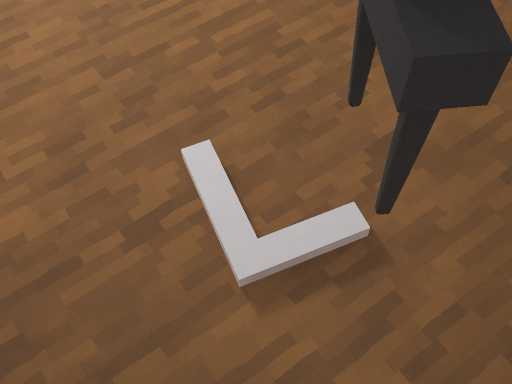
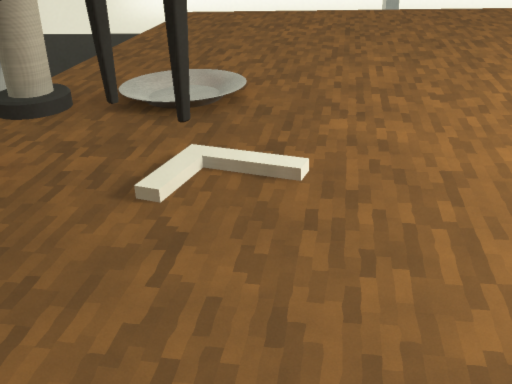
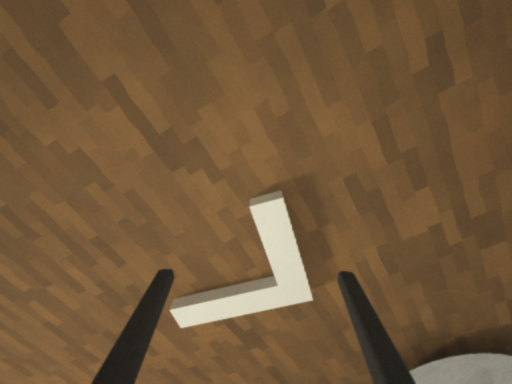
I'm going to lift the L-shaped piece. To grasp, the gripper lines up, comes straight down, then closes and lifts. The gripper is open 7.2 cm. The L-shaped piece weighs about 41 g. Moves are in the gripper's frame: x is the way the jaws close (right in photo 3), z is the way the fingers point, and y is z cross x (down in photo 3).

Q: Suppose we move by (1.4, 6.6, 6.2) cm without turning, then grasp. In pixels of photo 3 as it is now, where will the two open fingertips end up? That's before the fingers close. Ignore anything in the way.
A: (226, 283) and (321, 284)

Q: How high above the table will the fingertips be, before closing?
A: 1.0 cm

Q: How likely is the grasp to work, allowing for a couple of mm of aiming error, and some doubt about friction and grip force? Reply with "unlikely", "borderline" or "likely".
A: borderline
